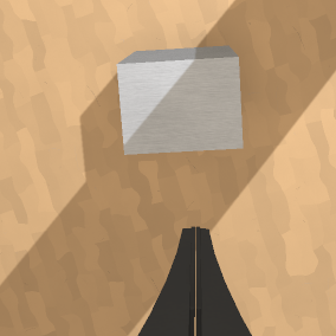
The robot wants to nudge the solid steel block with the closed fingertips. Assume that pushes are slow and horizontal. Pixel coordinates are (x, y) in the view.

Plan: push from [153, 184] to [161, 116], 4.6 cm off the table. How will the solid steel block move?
It slides, and turns clockwise by about 10° (seen from above).
